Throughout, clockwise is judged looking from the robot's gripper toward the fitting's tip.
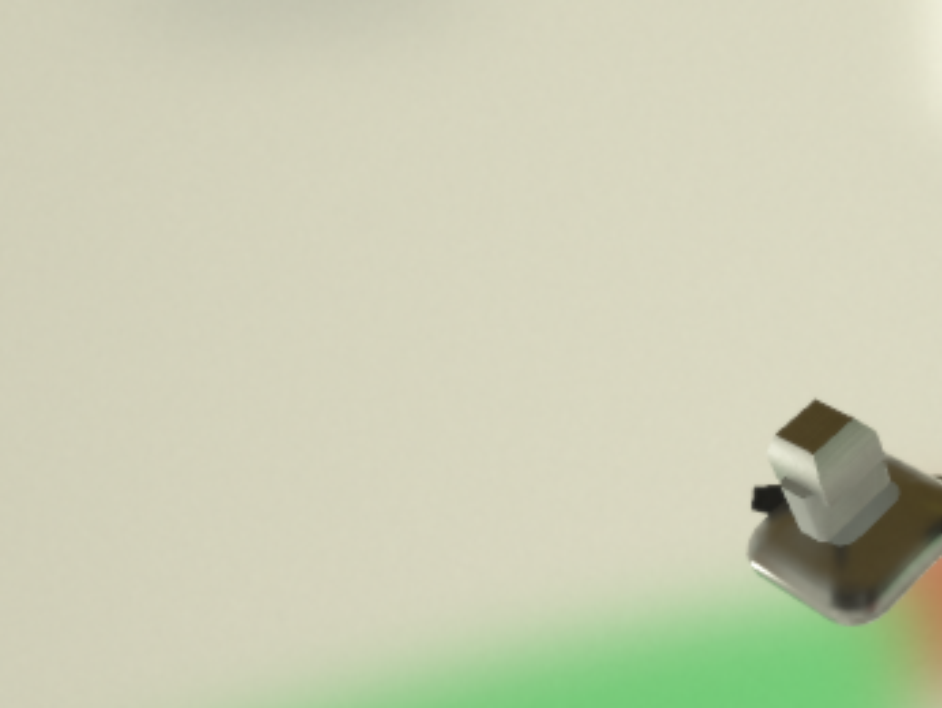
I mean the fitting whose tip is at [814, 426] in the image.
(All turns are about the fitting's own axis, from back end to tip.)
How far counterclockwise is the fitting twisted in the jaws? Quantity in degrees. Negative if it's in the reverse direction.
22

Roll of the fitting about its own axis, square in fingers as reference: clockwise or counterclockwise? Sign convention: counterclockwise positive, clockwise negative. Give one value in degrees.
22
